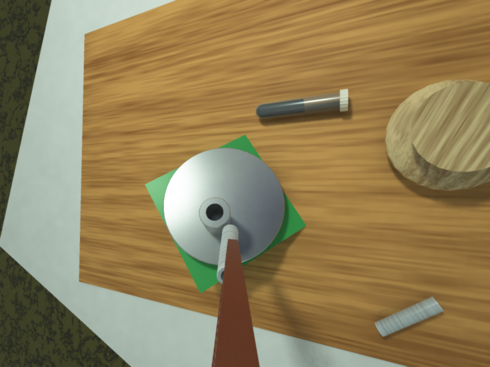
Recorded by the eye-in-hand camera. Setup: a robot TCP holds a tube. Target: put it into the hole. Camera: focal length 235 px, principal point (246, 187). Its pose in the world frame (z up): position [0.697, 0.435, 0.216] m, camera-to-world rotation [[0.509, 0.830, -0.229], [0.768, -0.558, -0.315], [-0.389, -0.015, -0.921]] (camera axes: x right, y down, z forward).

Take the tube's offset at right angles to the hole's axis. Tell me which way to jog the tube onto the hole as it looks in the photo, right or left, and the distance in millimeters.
Left, 10.7 millimeters
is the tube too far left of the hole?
no
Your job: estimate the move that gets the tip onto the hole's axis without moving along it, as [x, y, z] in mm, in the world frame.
[-17.1, -2.0, 1.1]
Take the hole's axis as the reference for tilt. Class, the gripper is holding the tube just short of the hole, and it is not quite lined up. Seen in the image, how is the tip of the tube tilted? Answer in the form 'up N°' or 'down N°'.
up 33.1°
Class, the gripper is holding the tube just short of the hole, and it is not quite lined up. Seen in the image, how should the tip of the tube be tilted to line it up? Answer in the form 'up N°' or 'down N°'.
down 33.1°
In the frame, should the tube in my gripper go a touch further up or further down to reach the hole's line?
up
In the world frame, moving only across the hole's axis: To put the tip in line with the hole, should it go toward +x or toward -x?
-x
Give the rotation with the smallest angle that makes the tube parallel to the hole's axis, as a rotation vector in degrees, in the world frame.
[-18, -24, 15]
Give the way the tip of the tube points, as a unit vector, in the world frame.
[-0.45, -0.19, -0.87]
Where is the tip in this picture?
(230, 231)
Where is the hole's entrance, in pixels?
(214, 212)
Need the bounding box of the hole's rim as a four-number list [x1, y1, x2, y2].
[205, 203, 223, 220]
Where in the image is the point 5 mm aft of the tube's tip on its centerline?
(230, 235)
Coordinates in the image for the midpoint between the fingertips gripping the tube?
(230, 259)
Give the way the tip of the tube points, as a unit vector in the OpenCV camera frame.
[-0.04, -0.26, 0.97]
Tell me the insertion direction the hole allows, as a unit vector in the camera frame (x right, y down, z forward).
[-0.07, 0.31, 0.95]
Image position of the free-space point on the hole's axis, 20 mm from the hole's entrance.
(212, 204)
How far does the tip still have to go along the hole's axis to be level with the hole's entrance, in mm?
Unclear when looking along the axis: about 0 to 12 mm. A side view would help.
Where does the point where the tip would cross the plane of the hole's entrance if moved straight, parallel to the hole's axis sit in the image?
(230, 232)
